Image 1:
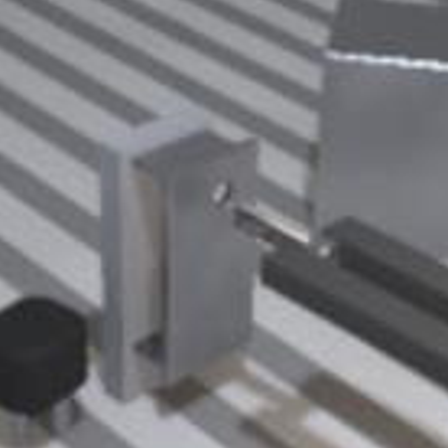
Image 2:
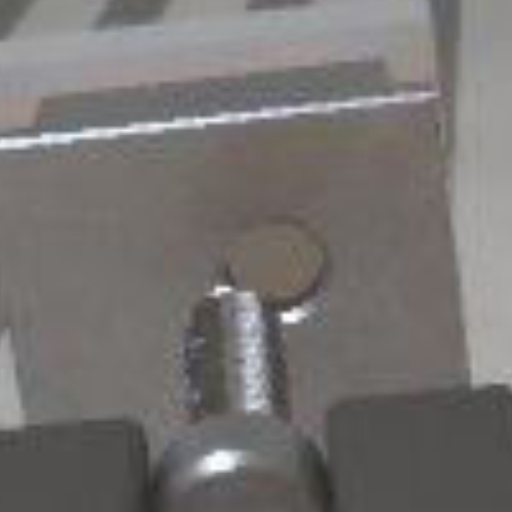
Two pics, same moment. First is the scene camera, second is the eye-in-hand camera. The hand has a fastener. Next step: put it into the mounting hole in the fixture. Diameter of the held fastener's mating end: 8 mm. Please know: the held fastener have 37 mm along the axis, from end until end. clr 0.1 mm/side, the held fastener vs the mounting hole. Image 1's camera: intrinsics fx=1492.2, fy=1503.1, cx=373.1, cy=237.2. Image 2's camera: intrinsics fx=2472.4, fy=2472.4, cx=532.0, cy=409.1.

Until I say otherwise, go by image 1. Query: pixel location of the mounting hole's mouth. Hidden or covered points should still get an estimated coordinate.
(224, 195)
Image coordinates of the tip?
(239, 214)
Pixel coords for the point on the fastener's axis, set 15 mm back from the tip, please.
(275, 233)
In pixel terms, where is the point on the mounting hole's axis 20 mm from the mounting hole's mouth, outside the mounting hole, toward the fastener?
(271, 219)
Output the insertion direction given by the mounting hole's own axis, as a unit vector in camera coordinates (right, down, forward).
[-0.76, -0.37, 0.54]
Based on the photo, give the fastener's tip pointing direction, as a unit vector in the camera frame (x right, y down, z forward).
[-0.77, -0.39, 0.51]
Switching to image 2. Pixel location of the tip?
(234, 329)
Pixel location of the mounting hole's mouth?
(275, 270)
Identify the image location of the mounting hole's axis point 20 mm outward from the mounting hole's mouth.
(276, 357)
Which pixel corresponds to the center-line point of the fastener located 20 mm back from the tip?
(238, 433)
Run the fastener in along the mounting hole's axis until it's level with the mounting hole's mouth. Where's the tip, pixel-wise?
(235, 287)
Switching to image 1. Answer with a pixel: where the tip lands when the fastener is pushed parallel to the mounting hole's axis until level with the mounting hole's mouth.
(216, 202)
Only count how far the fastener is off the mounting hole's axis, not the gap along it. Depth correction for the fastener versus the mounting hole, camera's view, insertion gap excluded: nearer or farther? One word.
farther
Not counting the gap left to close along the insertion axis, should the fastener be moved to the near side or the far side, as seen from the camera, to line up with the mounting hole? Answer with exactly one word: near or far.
far
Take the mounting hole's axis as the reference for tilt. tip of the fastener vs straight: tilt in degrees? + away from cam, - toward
-2°
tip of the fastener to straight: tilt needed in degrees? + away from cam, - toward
+2°
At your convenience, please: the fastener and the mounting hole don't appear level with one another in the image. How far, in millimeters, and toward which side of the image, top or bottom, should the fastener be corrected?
Toward the top, 3 mm
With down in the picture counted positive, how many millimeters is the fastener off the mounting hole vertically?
3 mm
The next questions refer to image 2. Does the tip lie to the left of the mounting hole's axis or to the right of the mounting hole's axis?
left
